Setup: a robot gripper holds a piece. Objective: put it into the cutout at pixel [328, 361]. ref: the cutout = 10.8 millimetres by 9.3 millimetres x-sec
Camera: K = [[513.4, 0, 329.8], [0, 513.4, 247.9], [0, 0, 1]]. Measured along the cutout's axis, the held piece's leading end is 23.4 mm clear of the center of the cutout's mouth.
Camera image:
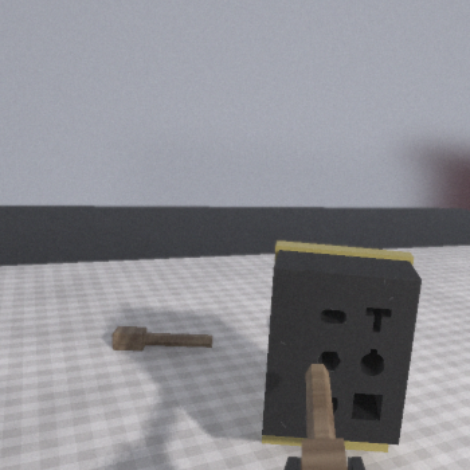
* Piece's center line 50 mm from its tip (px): (322, 457)
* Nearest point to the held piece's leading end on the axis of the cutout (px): (329, 386)
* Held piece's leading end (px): (317, 372)
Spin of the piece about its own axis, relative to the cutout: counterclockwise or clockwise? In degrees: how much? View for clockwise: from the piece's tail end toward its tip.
Counterclockwise, 5°
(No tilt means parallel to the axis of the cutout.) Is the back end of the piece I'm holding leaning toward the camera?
No.
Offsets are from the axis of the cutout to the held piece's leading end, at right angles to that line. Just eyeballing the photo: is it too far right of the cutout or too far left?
It's too far left.
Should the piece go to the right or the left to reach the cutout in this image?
The right
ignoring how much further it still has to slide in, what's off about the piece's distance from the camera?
it's too close
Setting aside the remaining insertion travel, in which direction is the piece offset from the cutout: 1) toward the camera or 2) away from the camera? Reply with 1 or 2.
1
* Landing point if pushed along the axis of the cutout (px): (317, 348)
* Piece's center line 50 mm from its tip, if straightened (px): (316, 446)
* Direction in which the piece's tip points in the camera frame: [-0.06, -0.31, 0.95]
